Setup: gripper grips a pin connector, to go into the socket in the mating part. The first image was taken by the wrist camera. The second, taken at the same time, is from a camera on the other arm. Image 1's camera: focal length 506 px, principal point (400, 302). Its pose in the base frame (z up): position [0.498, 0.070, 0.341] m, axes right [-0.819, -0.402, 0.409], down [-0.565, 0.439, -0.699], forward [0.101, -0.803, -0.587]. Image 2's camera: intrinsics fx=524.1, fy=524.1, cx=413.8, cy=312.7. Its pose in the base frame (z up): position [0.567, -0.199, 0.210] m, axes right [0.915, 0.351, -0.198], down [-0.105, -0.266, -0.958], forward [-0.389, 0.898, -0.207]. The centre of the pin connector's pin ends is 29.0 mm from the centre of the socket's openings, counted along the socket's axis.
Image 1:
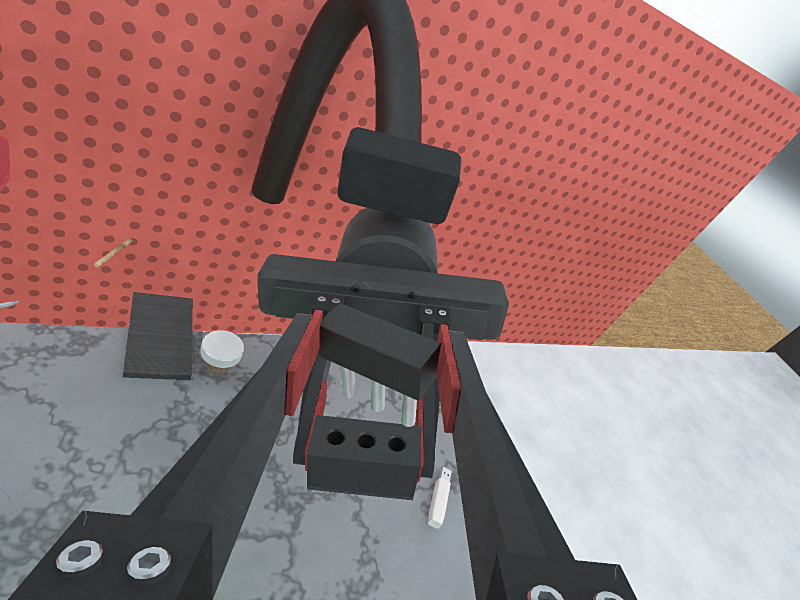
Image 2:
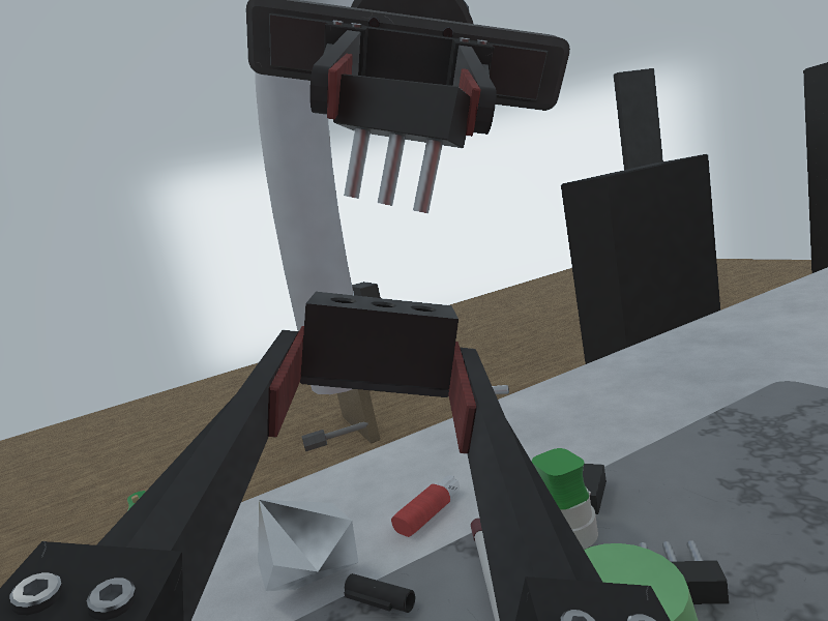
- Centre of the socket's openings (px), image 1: (366, 440)
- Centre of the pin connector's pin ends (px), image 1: (377, 406)
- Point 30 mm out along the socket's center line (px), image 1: (372, 388)
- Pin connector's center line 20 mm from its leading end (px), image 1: (377, 365)
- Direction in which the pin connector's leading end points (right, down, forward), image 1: [-0.02, 0.78, 0.62]
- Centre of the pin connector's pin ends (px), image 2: (384, 204)
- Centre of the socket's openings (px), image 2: (383, 304)
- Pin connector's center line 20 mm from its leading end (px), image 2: (397, 136)
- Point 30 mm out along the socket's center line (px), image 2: (394, 202)
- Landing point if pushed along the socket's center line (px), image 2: (375, 299)
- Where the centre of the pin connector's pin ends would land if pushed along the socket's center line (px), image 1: (371, 456)

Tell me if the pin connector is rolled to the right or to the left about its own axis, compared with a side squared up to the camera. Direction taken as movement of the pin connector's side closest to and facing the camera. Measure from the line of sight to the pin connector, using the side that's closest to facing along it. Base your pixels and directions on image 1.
Left

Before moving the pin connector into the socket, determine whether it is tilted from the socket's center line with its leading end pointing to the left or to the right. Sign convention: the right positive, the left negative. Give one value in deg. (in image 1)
5

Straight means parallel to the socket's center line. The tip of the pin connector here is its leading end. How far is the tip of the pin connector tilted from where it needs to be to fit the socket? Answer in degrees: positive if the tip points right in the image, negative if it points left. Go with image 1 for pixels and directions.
+5°

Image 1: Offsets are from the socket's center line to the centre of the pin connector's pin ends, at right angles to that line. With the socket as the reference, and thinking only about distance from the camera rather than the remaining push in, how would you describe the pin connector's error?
Closer to the camera than the target

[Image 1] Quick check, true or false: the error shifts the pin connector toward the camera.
True

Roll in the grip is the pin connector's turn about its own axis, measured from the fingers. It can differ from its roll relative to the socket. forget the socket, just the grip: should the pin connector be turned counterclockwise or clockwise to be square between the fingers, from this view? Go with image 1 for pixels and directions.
counterclockwise

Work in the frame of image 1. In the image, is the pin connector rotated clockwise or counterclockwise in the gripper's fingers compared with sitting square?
clockwise

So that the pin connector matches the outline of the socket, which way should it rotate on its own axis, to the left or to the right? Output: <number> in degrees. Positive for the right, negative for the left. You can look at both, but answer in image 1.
27

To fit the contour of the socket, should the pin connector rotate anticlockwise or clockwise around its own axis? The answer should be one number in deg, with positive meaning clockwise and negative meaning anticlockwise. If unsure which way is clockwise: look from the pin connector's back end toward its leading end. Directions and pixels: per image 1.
-27

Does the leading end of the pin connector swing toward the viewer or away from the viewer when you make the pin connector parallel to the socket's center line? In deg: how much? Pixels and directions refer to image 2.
0 deg

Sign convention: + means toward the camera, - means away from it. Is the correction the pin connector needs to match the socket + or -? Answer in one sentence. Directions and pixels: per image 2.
The correction is +.
